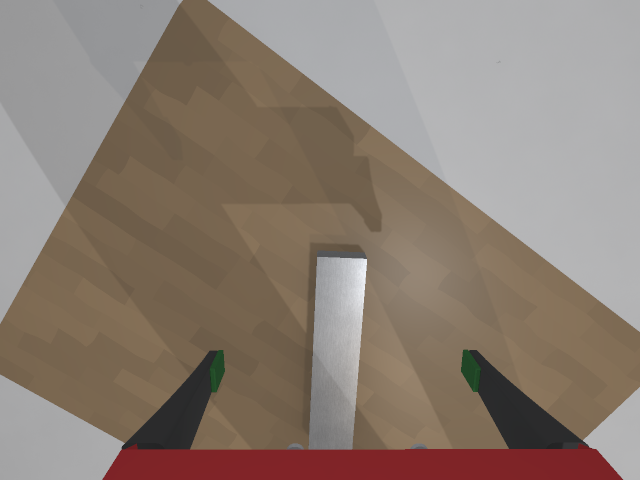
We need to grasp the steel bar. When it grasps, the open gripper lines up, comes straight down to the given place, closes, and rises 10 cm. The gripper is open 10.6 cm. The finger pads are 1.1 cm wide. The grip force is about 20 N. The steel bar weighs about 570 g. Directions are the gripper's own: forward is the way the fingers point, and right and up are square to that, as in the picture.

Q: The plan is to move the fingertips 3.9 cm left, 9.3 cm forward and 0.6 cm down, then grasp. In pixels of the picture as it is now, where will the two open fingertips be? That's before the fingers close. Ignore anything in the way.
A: (200, 293) and (356, 293)

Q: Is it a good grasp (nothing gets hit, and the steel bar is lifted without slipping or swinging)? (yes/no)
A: no

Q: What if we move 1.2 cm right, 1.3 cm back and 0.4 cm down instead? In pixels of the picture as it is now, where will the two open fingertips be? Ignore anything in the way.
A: (246, 386) and (500, 386)

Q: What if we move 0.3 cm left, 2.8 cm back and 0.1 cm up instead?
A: (197, 398) and (478, 398)

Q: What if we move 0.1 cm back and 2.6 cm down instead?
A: (226, 411) and (456, 410)

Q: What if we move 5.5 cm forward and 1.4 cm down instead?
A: (247, 330) and (426, 330)

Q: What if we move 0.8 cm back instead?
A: (220, 370) and (467, 369)

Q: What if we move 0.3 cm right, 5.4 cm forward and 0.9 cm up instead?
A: (250, 295) and (434, 295)

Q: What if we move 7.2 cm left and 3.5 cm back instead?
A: (2, 414) and (296, 414)

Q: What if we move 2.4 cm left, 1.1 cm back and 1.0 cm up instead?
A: (159, 353) and (416, 353)
